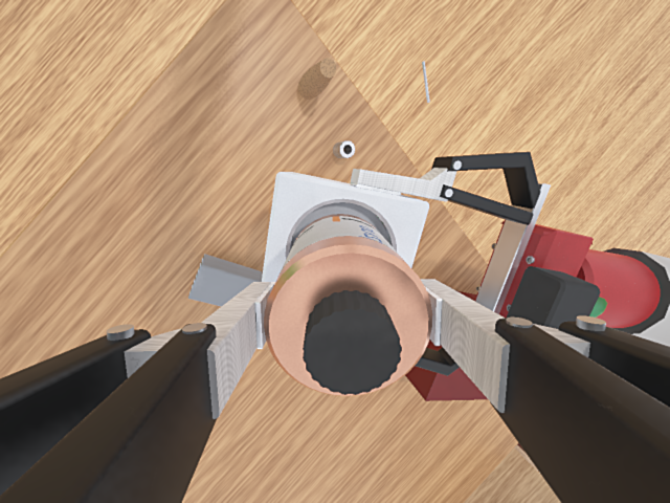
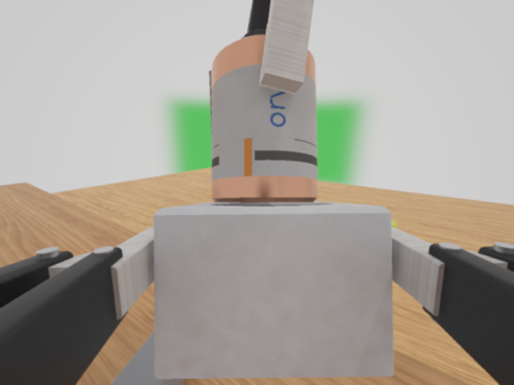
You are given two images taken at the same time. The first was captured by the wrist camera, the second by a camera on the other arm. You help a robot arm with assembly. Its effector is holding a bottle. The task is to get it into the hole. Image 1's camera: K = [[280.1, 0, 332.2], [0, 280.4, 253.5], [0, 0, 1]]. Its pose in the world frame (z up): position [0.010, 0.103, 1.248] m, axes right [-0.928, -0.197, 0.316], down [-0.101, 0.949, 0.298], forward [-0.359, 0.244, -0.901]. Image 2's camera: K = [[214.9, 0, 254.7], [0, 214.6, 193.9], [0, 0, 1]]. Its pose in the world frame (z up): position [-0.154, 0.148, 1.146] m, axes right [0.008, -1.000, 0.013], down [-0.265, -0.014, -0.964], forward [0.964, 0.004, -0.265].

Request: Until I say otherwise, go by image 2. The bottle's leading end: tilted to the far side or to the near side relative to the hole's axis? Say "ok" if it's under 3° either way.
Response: ok
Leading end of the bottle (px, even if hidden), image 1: (339, 262)
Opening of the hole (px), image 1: (341, 255)
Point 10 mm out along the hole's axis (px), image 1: (343, 261)
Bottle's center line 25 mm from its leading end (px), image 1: (341, 278)
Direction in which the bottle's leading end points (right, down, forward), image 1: [-0.02, -0.27, 0.96]
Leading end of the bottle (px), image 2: (264, 202)
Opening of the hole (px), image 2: (271, 203)
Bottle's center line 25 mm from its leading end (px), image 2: (263, 154)
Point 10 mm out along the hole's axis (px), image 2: (271, 184)
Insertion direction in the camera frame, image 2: [0.01, 1.00, -0.01]
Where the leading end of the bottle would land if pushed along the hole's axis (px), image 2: (264, 203)
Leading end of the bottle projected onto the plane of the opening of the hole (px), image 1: (339, 261)
